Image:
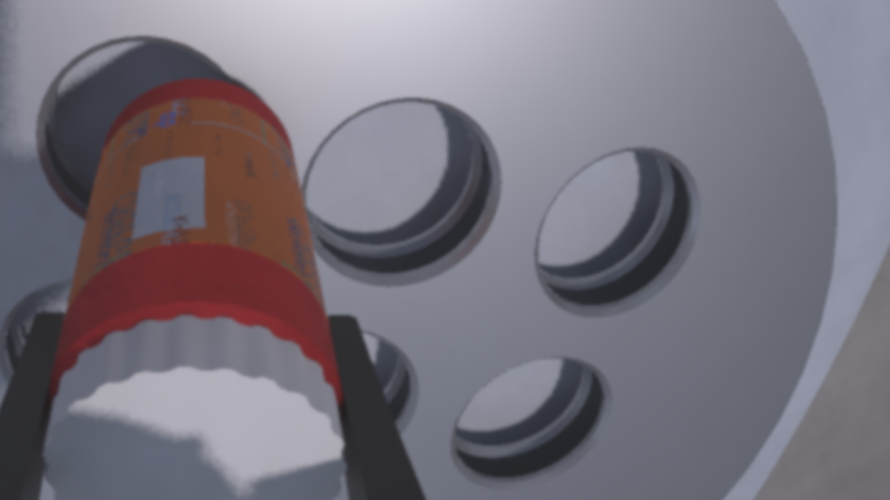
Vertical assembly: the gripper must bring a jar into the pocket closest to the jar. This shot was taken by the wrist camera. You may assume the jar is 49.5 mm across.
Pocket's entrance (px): (143, 141)
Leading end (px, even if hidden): (197, 164)
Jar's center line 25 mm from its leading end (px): (197, 213)
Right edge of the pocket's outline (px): (244, 149)
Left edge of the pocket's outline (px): (43, 132)
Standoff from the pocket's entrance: 7 mm
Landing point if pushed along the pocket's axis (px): (197, 154)
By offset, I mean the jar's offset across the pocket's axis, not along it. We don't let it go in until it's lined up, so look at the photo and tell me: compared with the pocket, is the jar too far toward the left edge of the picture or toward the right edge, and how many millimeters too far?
Toward the right edge, 15 mm
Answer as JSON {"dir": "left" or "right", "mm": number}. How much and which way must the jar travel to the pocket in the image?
{"dir": "left", "mm": 15}
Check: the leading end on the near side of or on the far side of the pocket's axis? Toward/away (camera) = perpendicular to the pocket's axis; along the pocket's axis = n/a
Far side
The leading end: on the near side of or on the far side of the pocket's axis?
Far side
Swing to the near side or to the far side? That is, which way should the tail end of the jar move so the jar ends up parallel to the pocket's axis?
Near side
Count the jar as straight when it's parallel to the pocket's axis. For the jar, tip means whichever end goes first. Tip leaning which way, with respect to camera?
Toward the camera.
